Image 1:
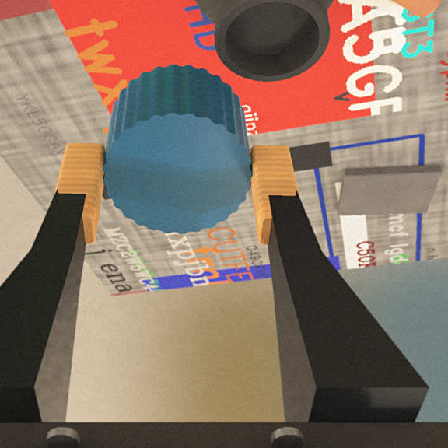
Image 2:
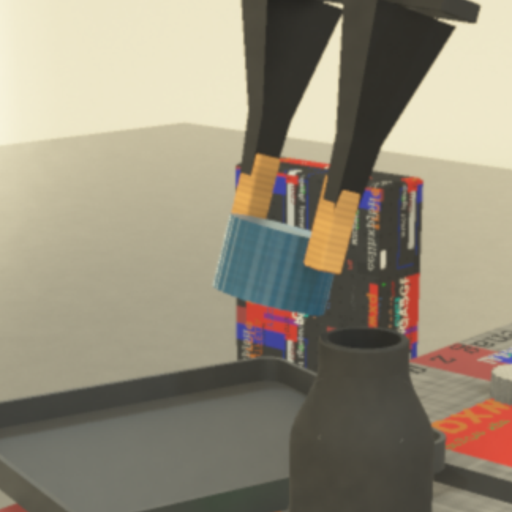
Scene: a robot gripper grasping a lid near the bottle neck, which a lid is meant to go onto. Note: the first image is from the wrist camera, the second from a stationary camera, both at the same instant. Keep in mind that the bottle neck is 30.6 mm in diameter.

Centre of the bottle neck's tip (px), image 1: [271, 41]
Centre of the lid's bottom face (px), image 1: [178, 125]
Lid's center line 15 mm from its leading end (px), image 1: [177, 156]
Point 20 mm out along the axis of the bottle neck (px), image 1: [276, 95]
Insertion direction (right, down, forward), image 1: [0.01, -0.83, 0.55]
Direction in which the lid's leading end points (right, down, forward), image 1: [-0.02, -0.65, 0.76]
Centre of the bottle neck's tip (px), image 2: [364, 338]
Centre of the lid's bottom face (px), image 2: [268, 299]
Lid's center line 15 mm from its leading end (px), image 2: [279, 256]
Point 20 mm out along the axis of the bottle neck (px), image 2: [365, 279]
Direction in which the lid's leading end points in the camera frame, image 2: [-0.26, 0.95, 0.18]
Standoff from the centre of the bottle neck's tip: 10.7 mm
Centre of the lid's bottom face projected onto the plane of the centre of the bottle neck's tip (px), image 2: [268, 330]
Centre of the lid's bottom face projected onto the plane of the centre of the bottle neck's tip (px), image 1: [179, 98]

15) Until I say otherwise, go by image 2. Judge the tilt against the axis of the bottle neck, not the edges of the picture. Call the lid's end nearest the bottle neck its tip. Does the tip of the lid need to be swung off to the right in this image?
Yes.

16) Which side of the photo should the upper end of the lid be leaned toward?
The left.

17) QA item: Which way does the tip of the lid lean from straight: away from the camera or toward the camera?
The tip leans 8° toward the camera.

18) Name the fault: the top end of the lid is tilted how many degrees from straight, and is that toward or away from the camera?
8 degrees away from the camera

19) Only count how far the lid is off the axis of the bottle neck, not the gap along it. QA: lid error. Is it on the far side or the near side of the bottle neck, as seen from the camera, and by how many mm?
Far side, 7.6 mm

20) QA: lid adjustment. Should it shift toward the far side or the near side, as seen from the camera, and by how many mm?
Near side, 7.6 mm

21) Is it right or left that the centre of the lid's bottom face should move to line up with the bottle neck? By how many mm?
32.2 mm right

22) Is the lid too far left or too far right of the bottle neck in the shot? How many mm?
Left, 32.2 mm
